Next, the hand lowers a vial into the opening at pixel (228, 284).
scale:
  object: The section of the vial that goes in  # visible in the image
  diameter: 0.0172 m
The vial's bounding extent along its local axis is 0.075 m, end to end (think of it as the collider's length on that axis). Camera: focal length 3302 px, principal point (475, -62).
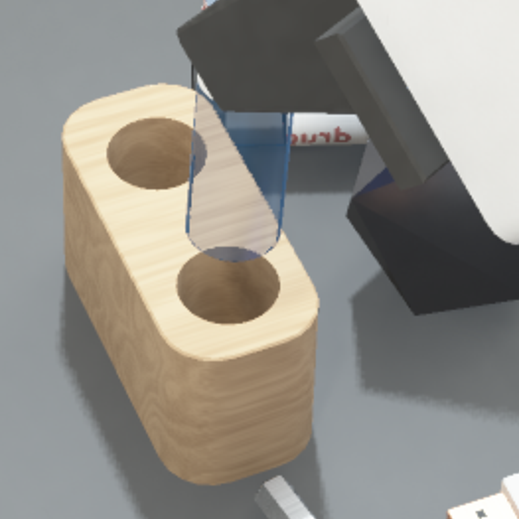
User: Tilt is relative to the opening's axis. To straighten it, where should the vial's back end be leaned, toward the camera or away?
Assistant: It should be leaned toward the camera.
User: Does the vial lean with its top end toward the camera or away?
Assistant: away
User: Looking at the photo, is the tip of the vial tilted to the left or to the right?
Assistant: To the left.
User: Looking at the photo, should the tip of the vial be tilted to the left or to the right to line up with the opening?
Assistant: To the right.
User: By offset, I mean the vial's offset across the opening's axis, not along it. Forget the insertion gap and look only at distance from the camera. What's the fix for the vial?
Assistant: Move it away from the camera.
